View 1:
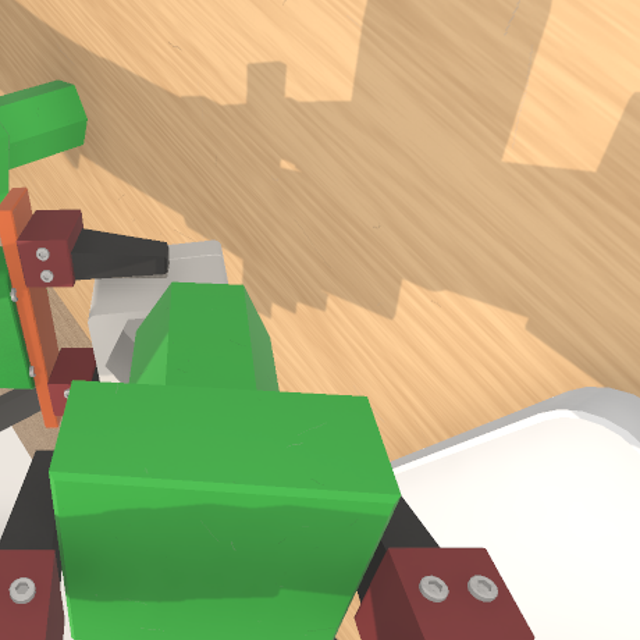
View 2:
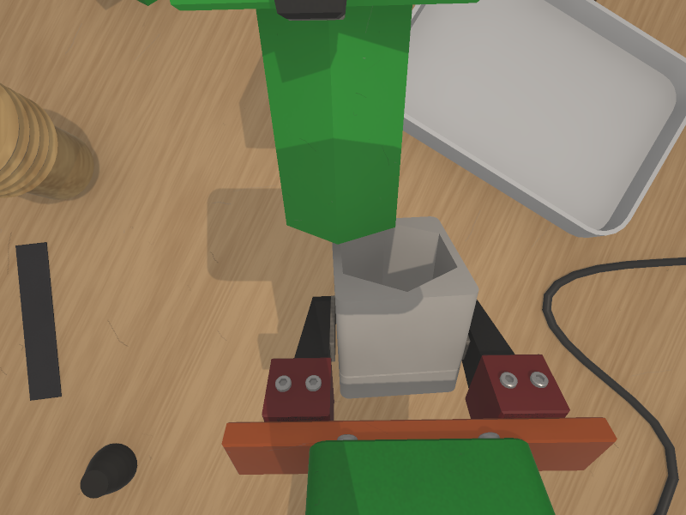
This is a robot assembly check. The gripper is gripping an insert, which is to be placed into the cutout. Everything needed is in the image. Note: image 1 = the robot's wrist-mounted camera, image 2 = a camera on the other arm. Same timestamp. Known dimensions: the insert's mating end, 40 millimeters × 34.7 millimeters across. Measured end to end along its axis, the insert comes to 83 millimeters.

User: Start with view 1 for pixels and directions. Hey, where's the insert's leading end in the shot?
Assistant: [202, 334]
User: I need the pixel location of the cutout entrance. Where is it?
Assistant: [164, 361]
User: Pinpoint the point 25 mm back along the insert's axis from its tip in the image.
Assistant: [203, 387]
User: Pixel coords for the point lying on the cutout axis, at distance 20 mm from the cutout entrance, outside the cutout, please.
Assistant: [165, 400]
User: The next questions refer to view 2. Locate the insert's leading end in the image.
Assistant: [342, 210]
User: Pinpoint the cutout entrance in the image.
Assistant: [394, 252]
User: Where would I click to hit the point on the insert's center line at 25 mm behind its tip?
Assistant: [340, 136]
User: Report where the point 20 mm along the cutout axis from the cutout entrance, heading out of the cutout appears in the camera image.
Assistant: [398, 195]
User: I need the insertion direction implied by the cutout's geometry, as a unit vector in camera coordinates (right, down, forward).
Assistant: [0.03, 0.82, 0.57]
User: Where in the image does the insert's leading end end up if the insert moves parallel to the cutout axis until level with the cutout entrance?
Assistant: [343, 234]
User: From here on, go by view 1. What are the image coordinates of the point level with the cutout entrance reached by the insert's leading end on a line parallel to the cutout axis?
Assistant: [200, 316]
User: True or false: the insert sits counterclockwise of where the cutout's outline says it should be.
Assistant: False.
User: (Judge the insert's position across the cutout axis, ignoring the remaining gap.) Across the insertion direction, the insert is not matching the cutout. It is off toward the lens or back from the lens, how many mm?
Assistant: Toward the lens, 16.4 mm.
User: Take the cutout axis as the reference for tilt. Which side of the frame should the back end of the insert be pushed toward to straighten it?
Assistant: Right
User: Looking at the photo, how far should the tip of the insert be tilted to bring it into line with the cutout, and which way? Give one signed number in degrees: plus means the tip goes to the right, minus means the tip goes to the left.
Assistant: -3°
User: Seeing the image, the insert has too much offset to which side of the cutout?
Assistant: The right
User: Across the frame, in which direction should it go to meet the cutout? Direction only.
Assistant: left
